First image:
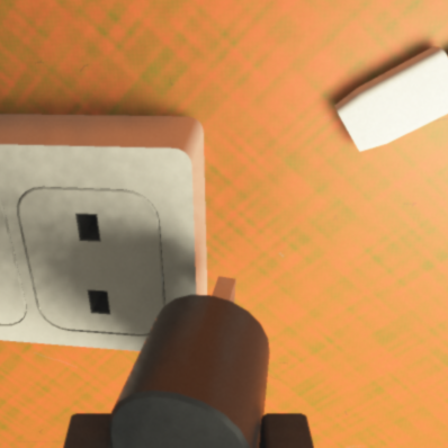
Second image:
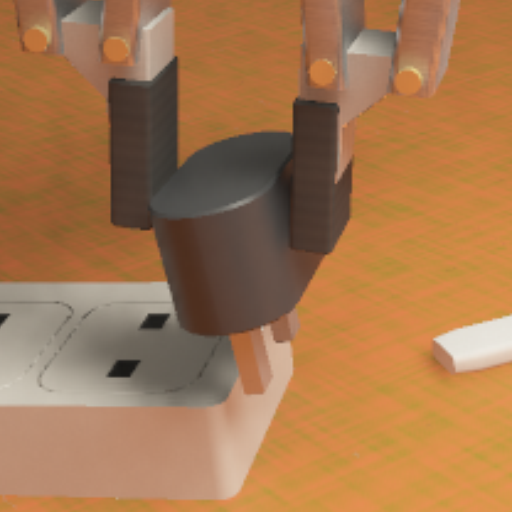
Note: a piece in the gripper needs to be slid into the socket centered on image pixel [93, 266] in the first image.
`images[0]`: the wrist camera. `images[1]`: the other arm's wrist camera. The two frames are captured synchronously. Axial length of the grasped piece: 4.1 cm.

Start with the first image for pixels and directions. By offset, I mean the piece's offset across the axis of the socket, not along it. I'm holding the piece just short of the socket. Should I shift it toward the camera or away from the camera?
I should shift it toward the camera.
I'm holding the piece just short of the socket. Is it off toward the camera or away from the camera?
It's off away from the camera.
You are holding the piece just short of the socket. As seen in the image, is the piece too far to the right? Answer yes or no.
Yes
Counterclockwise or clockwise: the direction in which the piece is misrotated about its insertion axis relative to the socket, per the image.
clockwise
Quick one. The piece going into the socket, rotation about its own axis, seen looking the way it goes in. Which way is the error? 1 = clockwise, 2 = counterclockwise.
1
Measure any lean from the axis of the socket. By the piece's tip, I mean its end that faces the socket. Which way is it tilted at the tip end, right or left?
right
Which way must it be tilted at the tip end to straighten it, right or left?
left
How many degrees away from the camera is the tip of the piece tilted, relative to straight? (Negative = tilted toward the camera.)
-2°
